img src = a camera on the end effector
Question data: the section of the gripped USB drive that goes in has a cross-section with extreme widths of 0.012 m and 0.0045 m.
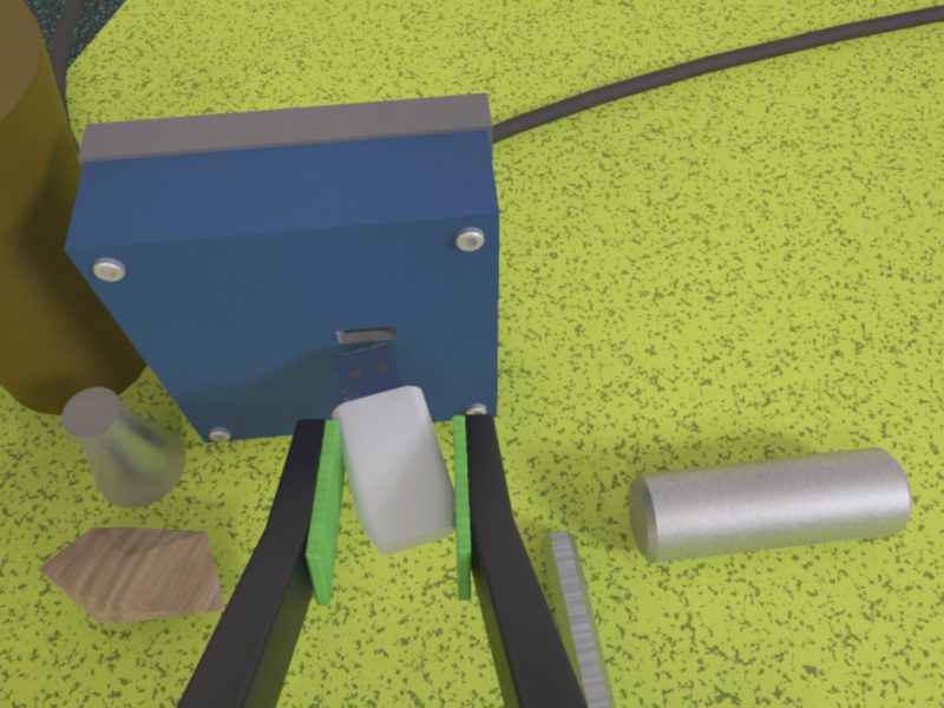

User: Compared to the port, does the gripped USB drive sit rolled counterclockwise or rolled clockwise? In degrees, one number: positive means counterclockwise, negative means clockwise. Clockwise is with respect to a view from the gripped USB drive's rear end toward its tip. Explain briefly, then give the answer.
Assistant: Across its tip, its midline runs from [334, 361] to [390, 347]
Matched to the port, that would run from [335, 362] to [390, 346]
So it's rolled about 2° clockwise
=> -2
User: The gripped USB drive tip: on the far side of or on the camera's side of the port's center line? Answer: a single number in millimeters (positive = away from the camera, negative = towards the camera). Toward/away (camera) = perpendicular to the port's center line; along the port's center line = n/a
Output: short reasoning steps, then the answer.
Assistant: Tip at [362, 354], port at [367, 335]
Gap along the axis ≈ 3.7 mm
Pushed straight in, it lands at [362, 339]
Its miss has a component of 4.3 px away from the camera
Scale that way ≈ 2.58 px/mm
Offset = 4.3 / 2.58 = 1.7 mm
=> +1.7
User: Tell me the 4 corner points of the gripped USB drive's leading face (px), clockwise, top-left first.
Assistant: [333, 356], [389, 341], [391, 352], [336, 367]
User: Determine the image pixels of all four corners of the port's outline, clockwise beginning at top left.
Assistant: [335, 331], [395, 326], [397, 338], [339, 343]
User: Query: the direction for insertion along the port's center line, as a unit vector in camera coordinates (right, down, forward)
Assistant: [-0.09, -0.85, 0.52]
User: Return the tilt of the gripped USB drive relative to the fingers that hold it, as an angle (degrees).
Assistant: 24°
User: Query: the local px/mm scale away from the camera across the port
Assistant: 2.6
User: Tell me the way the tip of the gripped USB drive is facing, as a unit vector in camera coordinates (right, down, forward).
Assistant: [-0.31, -0.81, 0.50]
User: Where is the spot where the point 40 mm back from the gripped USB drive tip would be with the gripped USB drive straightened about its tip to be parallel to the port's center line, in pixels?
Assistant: [366, 538]
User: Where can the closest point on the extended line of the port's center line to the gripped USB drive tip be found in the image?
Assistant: [367, 349]
